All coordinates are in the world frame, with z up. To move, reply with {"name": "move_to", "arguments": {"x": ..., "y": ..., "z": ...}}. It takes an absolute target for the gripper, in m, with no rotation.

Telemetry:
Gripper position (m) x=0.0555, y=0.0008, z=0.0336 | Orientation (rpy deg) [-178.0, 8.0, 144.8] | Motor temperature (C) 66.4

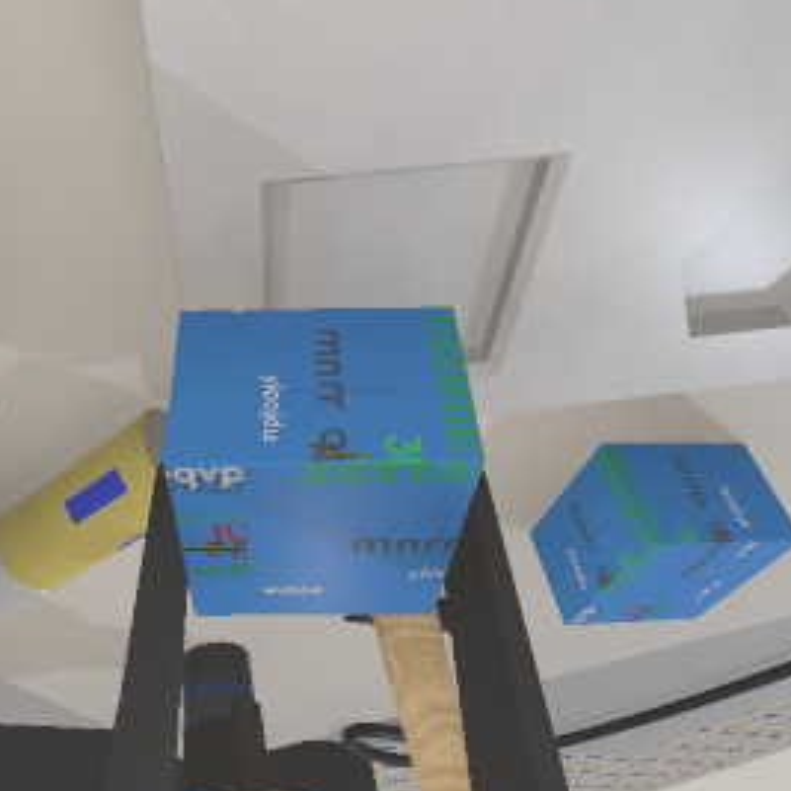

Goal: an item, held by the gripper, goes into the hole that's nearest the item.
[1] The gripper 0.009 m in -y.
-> {"name": "move_to", "arguments": {"x": 0.0555, "y": -0.0082, "z": 0.0336}}

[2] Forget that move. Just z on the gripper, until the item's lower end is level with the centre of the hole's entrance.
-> {"name": "move_to", "arguments": {"x": 0.0555, "y": 0.0008, "z": 0.0223}}
